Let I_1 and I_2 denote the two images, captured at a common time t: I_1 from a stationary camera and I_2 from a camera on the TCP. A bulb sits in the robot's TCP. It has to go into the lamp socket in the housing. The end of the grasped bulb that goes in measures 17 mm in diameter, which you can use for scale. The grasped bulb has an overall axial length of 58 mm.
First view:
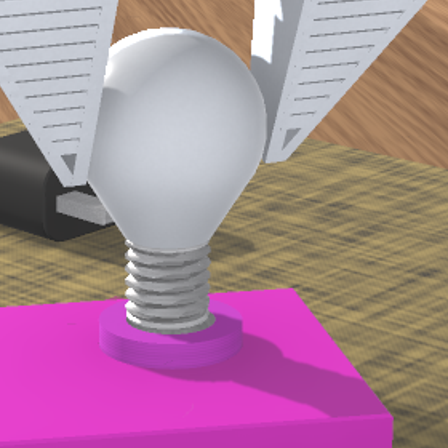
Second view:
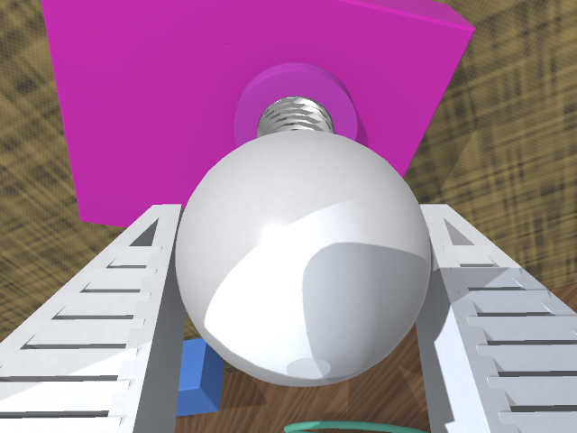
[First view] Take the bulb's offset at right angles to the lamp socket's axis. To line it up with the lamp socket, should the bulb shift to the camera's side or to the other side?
the camera's side

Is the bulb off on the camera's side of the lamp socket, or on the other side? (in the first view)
the other side

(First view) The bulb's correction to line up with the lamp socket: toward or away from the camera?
Toward
